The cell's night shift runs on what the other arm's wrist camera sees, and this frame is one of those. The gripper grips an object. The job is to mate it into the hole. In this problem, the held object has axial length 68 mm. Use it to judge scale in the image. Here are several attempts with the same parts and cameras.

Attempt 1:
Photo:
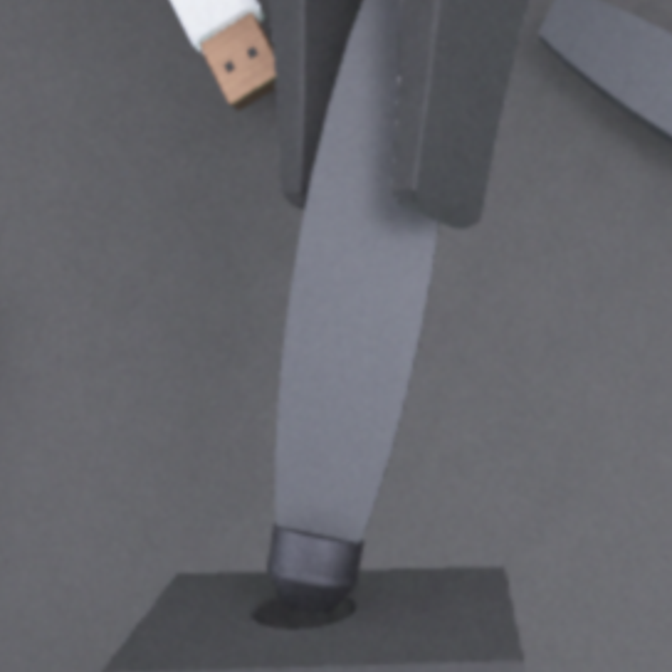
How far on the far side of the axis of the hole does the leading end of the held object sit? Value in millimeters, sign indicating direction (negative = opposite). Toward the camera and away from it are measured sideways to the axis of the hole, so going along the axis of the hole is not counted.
-2
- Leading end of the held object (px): (307, 605)
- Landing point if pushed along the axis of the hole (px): (307, 613)
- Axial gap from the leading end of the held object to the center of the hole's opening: 1 mm

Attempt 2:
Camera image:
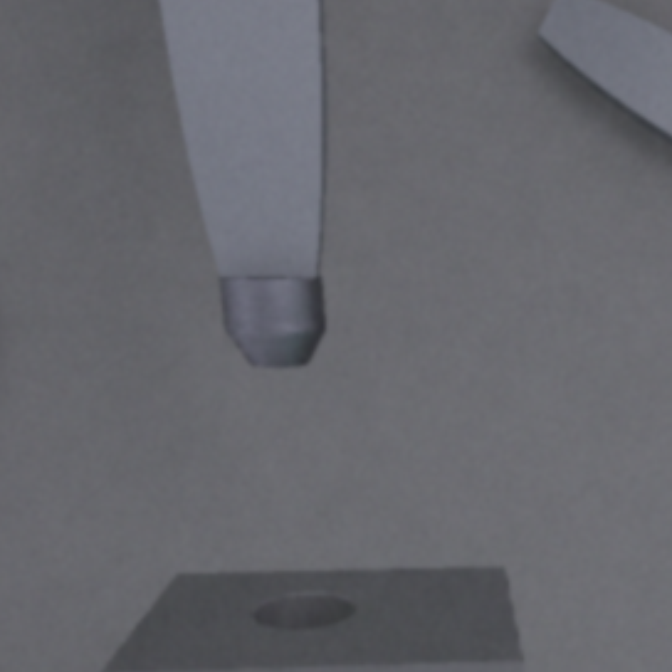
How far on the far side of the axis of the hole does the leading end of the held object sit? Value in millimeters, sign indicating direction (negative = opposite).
0
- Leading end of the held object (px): (279, 364)
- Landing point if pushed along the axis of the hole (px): (304, 609)
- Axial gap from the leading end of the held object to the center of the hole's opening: 29 mm

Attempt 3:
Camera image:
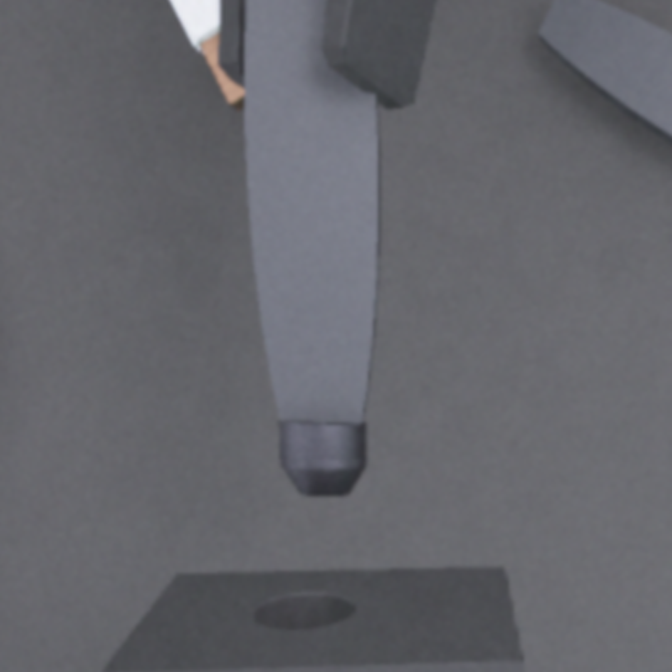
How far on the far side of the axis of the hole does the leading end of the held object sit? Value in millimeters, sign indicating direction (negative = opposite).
9
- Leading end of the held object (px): (324, 493)
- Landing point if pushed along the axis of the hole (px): (332, 582)
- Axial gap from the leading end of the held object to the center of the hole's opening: 12 mm

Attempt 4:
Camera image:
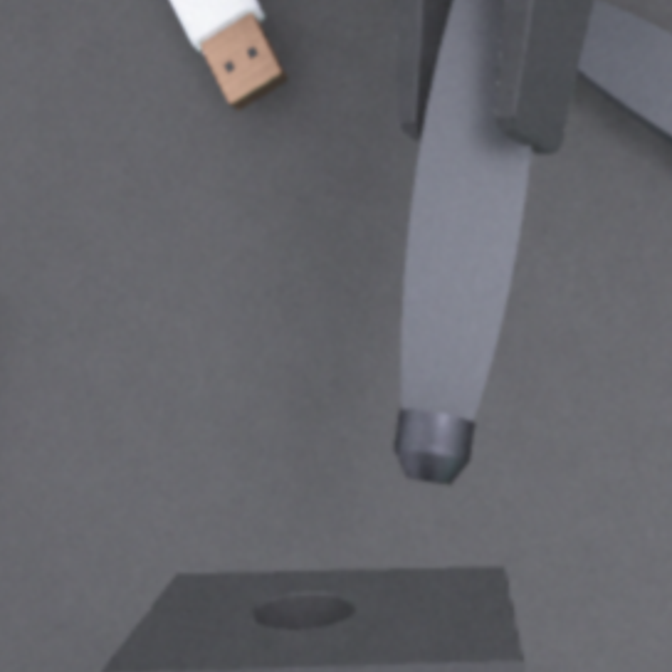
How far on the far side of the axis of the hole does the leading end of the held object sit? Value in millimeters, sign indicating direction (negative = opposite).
20
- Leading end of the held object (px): (428, 481)
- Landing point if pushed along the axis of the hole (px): (430, 553)
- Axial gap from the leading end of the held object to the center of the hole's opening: 11 mm

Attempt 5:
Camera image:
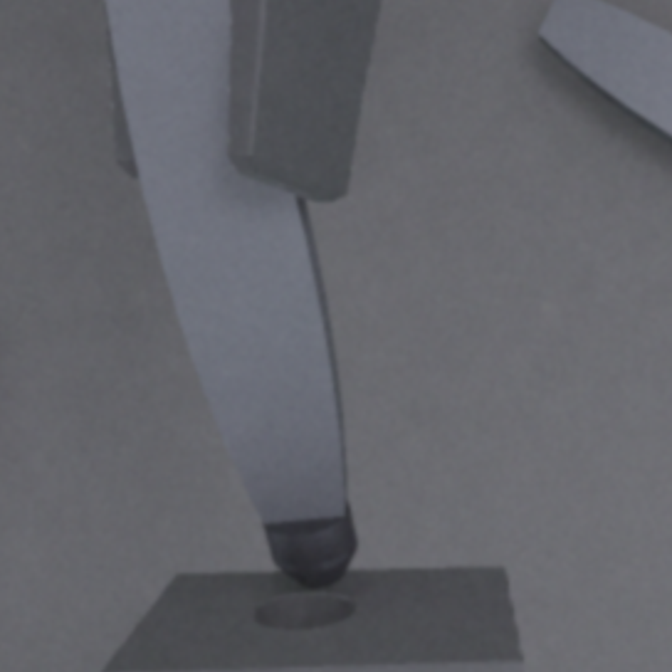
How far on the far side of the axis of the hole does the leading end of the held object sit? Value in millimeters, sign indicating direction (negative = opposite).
6
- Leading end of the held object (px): (321, 573)
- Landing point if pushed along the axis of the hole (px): (323, 592)
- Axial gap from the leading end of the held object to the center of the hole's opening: 3 mm

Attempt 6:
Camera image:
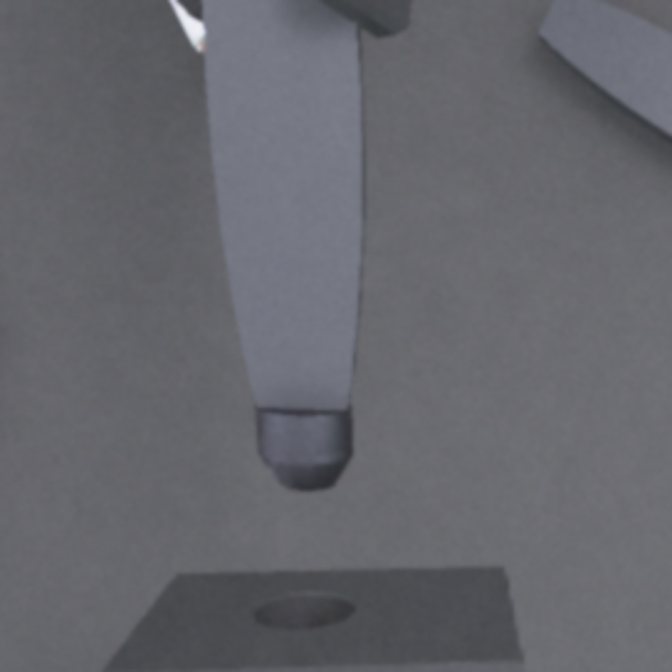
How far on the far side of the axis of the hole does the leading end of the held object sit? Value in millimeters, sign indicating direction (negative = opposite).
0
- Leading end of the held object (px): (308, 483)
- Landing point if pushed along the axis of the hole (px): (319, 607)
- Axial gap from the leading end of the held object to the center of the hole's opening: 15 mm

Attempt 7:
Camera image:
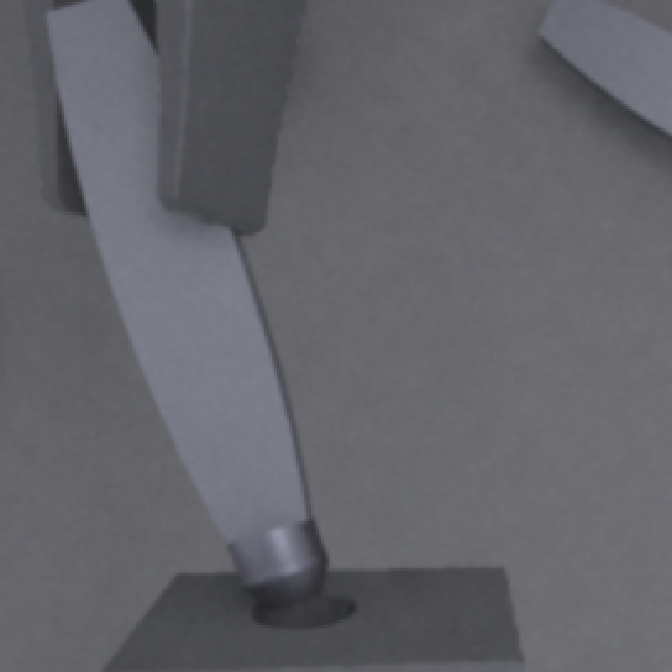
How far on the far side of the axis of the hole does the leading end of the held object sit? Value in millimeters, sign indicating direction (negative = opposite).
-1
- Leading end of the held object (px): (295, 603)
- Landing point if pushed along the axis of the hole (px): (296, 613)
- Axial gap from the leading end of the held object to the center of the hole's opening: 1 mm

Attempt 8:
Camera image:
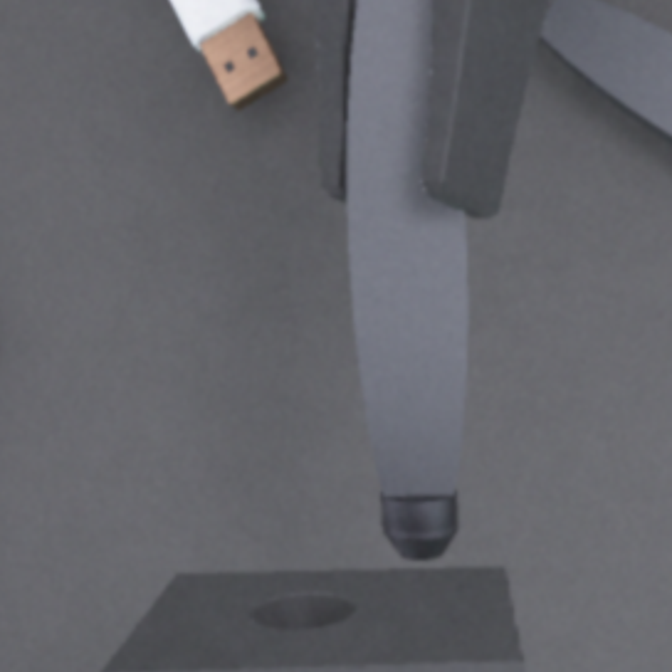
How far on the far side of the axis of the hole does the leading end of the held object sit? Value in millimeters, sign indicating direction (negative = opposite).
20
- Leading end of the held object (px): (421, 553)
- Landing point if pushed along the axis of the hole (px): (421, 554)
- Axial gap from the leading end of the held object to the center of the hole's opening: 0 mm
